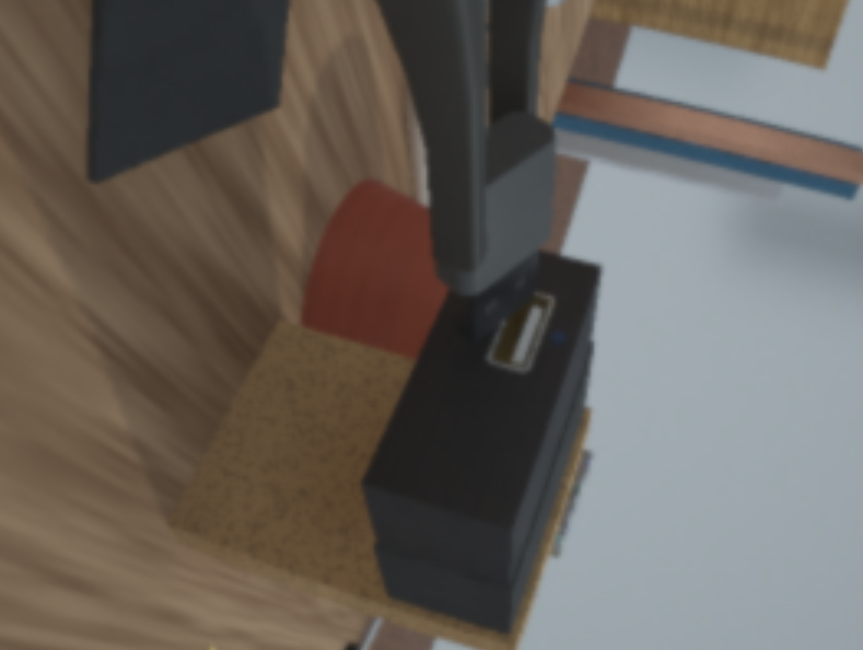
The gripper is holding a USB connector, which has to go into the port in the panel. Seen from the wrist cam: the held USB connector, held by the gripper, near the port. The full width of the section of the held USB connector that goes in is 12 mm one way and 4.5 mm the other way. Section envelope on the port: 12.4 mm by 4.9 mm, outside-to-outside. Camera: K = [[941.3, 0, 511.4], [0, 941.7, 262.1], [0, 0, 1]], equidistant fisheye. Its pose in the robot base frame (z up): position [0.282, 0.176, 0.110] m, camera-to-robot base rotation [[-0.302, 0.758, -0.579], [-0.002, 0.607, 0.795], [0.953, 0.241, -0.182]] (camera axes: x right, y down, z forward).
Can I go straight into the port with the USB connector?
Not yet. Twist the USB connector 27° counterclockwise, as seen from its rear end. Move the USB connector 3.8 mm right and 1.3 mm to the near side. Then slide it straight in.

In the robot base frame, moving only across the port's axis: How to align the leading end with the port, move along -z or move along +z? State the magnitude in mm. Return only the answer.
+z, 4.0 mm

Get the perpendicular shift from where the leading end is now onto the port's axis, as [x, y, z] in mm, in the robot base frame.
[0.1, 0.0, 4.0]

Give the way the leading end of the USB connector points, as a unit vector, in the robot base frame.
[0.05, 1.00, 0.00]

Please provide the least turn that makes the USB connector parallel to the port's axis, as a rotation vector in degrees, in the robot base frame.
[0, 0, 0]

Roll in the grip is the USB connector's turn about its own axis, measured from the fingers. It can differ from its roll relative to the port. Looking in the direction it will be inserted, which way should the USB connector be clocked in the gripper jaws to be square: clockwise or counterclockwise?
Counterclockwise

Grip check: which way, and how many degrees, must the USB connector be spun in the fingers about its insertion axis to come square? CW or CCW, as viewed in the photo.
CCW 27°
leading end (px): (493, 311)
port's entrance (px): (521, 329)
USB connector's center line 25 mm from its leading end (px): (494, 179)
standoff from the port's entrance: 2.2 mm
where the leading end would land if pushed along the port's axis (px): (493, 320)
